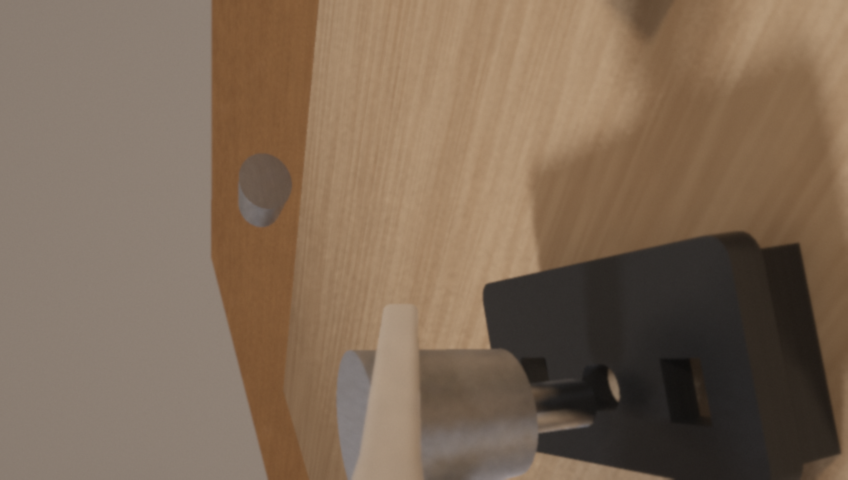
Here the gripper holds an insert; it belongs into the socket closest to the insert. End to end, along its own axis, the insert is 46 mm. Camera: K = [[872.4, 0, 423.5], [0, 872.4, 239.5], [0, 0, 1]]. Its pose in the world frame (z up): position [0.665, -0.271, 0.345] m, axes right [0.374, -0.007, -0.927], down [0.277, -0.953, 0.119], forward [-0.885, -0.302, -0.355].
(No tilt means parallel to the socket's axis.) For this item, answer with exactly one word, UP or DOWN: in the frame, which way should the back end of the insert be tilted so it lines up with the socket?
DOWN

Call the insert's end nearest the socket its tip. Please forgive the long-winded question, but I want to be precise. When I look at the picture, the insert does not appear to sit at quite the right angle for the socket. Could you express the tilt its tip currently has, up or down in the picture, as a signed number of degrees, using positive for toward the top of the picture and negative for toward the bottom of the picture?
-4°

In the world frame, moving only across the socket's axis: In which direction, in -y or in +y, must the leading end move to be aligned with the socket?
+y

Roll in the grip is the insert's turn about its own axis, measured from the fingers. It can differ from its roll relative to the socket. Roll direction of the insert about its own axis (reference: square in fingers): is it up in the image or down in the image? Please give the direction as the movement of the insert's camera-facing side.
up

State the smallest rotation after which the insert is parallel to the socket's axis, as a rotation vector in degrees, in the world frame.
[3, 4, 0]

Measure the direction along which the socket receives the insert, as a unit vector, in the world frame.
[0.00, 0.00, -1.00]

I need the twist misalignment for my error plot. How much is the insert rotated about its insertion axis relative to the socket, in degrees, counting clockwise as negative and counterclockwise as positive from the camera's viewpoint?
-3°

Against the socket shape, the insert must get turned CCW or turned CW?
CCW

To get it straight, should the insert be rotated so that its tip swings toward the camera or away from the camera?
Away from the camera

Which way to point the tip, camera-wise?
Away from the camera.

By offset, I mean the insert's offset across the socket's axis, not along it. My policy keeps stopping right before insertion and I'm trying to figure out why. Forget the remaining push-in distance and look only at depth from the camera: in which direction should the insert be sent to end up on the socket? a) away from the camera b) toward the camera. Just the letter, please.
a

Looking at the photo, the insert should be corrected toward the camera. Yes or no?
No

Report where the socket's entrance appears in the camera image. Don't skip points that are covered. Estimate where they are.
[600, 387]

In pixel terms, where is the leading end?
[581, 401]

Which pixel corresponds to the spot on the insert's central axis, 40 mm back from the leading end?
[386, 426]

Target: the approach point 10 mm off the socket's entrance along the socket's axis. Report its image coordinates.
[556, 396]

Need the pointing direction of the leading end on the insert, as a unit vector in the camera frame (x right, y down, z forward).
[0.95, -0.06, 0.30]

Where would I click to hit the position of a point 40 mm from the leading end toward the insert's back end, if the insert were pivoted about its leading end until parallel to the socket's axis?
[391, 442]

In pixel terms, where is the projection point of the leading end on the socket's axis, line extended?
[575, 393]

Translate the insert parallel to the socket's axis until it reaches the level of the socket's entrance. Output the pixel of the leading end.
[606, 396]
